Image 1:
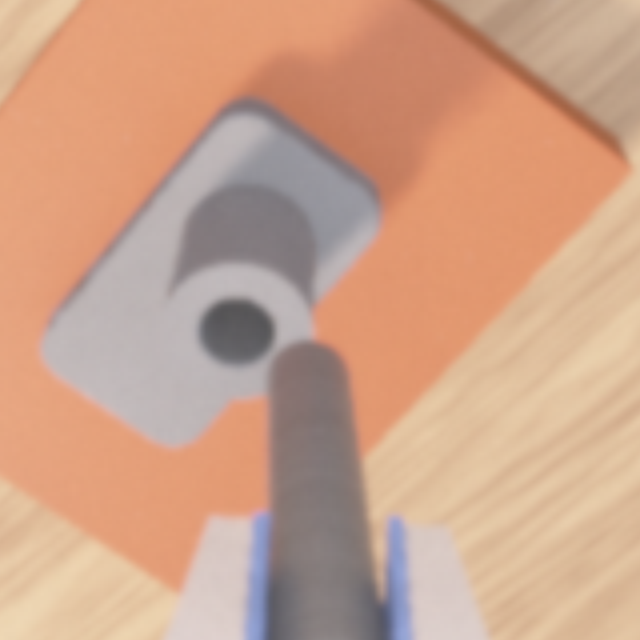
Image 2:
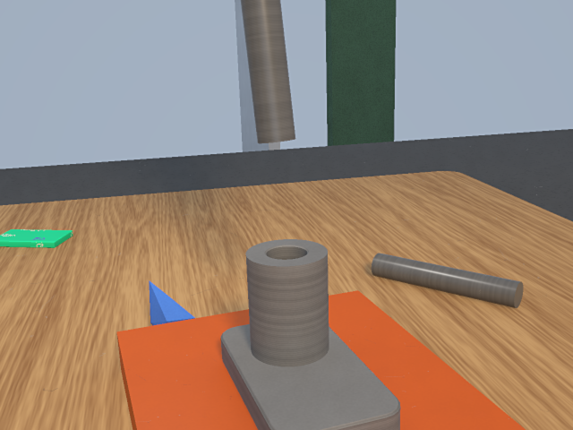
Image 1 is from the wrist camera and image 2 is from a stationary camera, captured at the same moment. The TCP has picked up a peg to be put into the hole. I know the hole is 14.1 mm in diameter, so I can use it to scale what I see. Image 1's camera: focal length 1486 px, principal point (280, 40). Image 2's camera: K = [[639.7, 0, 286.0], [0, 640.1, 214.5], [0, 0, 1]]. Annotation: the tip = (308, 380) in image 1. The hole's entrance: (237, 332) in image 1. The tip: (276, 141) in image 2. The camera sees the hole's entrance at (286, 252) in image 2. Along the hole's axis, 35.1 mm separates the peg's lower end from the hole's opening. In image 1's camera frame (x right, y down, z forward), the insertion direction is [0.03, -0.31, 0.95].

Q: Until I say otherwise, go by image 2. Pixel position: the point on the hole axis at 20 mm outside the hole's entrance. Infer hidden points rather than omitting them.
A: (284, 194)
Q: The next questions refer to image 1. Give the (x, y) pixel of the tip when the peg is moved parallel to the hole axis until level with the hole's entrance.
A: (311, 276)
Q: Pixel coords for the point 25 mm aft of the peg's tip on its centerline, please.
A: (313, 454)
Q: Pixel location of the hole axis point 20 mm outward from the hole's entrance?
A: (230, 391)
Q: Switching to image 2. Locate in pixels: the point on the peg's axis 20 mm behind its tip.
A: (270, 83)
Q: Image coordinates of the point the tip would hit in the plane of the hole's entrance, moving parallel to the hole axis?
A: (280, 236)
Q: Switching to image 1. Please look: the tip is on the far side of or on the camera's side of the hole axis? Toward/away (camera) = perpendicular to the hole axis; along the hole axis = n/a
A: Camera's side
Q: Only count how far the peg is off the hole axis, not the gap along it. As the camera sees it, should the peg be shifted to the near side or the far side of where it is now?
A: the far side
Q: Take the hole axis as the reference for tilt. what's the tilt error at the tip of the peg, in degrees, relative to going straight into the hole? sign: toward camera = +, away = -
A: -7°
